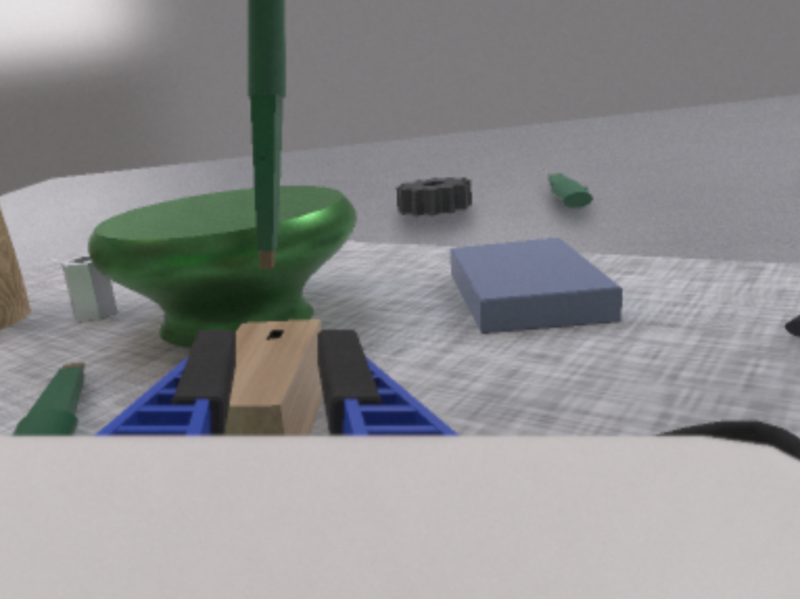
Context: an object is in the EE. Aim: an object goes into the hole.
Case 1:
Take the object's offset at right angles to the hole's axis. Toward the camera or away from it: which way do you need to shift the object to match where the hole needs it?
Toward
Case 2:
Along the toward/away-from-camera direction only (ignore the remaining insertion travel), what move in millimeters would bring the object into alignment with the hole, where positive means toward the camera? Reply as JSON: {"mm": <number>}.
{"mm": 6}
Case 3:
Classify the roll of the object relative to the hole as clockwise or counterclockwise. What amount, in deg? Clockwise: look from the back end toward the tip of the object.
Unclear from this view: probably between 5 degrees clockwise and 32 degrees counterclockwise. A closer look or another angle would help.
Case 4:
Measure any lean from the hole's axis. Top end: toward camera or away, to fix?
toward
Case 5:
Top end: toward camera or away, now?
away
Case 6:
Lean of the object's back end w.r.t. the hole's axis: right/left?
right
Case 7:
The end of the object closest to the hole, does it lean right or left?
It leans left.
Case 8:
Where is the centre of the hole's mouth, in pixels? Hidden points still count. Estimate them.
(275, 334)
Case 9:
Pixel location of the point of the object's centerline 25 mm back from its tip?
(267, 177)
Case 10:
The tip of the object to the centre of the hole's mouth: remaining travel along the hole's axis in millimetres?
19 mm
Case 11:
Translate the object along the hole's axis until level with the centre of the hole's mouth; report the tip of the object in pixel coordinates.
(275, 327)
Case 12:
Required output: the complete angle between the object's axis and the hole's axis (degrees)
8
